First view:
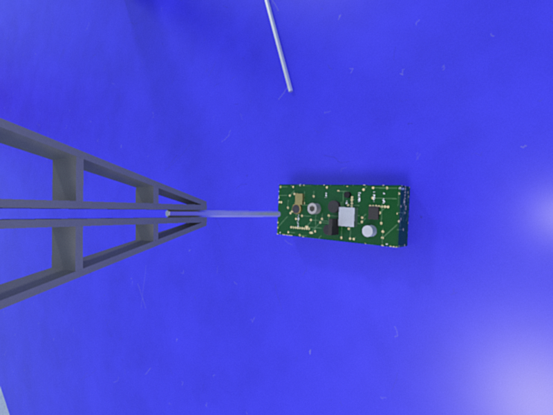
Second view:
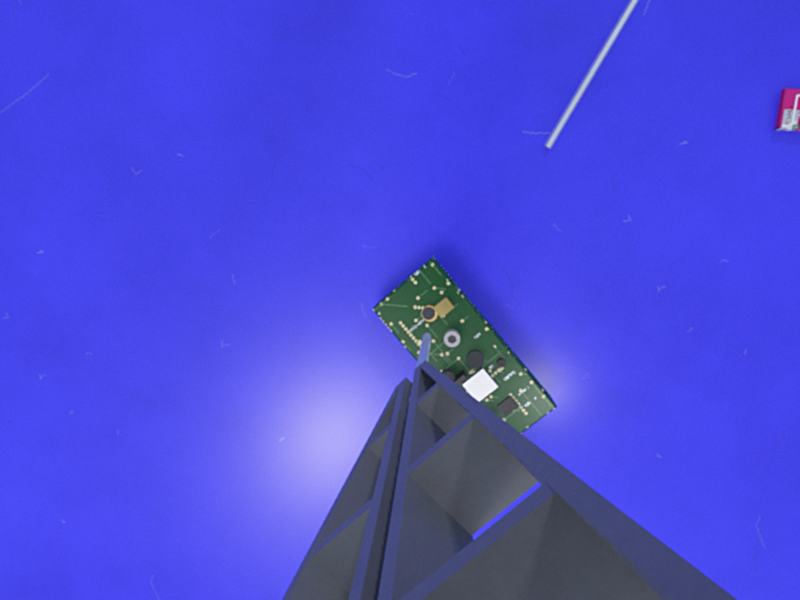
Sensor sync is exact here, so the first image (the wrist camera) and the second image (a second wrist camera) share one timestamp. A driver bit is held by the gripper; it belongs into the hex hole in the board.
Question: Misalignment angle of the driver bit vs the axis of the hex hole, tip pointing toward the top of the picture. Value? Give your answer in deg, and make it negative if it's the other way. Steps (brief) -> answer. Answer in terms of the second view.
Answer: Tip at [427, 336]
30 mm back along its center line: [423, 356]
If it were straight, that would be at [423, 356]
The difference has a component of 0.0 px toward the top of the picture
At about 3.1 px/mm, that's 0.0 / 3.1 = 0.0 mm
Its tail end leans asin(0.0 / 30) = 0° that way
Final answer: 0
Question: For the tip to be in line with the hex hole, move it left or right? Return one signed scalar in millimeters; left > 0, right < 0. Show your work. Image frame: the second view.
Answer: Tip at [427, 336], hex hole at [452, 339]
Gap along the axis ≈ 19.4 mm
Pushed straight in, it lands at [428, 326]
Its miss has a component of 23.2 px left
Scale that way ≈ 2.47 px/mm
Offset = 23.2 / 2.47 = 9.4 mm
Final answer: -9.4
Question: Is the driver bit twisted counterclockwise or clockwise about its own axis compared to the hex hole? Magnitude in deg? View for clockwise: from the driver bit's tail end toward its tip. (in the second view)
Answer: Unclear from this view: somewhere between 13 deg clockwise and 17 deg counterclockwise. I'd look again from closer, or from another side.
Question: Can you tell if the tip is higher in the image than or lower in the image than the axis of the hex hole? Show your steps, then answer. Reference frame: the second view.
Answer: Tip at [427, 336], hex hole at [452, 339]
Gap along the axis ≈ 19.4 mm
Pushed straight in, it lands at [428, 326]
Its miss has a component of 12.1 px toward the top of the picture
Scale that way ≈ 2.42 px/mm
Offset = 12.1 / 2.42 = 5.0 mm
Final answer: Higher
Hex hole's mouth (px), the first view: [312, 208]
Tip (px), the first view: [278, 214]
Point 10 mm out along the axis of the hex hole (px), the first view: [302, 208]
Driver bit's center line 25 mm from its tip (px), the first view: [249, 213]
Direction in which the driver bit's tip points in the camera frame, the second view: [0.09, -0.14, 0.99]
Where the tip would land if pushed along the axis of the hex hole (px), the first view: [298, 214]
